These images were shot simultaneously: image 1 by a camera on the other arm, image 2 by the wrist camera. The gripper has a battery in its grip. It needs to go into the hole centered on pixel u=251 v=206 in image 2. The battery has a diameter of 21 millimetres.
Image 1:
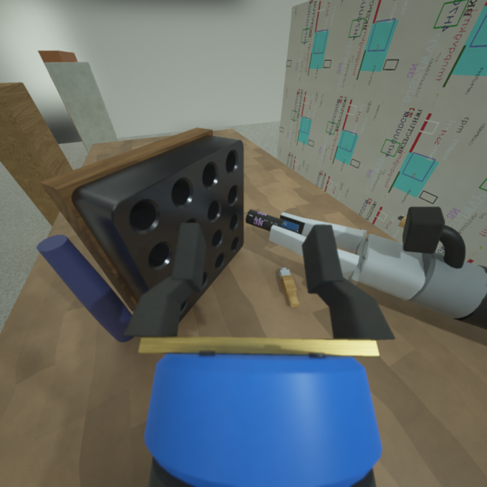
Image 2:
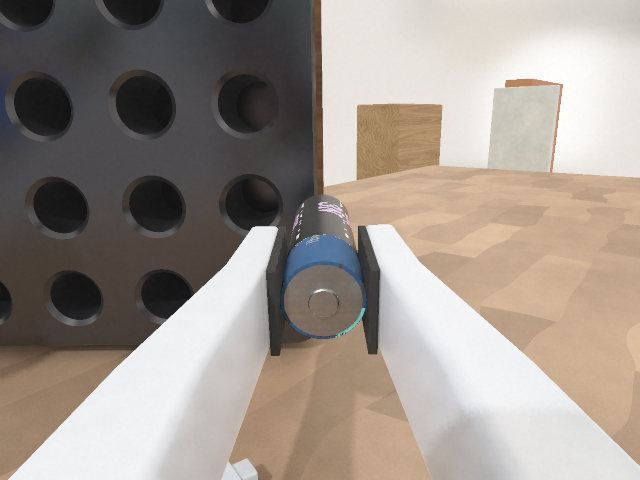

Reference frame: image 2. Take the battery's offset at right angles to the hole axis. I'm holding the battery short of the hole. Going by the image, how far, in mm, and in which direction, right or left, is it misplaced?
28 mm, right
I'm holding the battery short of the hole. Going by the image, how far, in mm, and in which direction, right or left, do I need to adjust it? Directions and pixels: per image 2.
28 mm, left
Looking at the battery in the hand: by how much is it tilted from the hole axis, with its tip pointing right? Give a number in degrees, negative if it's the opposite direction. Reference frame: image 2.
-1
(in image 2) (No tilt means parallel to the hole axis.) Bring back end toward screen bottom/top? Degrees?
Toward screen top, 3°
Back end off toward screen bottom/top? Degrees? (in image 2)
Toward screen bottom, 3°
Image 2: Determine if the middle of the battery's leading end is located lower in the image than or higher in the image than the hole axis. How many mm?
lower, 5 mm
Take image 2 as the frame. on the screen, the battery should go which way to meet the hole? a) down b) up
b
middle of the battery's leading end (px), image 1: [248, 216]
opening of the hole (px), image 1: [234, 222]
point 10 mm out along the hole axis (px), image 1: [241, 224]
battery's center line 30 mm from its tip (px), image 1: [268, 222]
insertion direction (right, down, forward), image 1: [-0.87, -0.33, 0.37]
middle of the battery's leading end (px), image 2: [322, 220]
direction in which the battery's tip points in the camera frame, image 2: [-0.01, -0.32, 0.95]
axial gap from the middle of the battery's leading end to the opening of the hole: 6 mm
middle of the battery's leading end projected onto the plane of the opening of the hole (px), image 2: [322, 217]
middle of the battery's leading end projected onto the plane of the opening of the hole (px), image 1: [244, 214]
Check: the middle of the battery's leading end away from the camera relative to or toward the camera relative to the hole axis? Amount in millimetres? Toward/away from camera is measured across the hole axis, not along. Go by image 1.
away, 25 mm
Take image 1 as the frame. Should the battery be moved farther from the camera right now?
No
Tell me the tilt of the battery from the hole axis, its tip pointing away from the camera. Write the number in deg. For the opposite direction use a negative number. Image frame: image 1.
-2
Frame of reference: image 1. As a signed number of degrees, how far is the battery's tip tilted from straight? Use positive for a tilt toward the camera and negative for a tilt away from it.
+2°
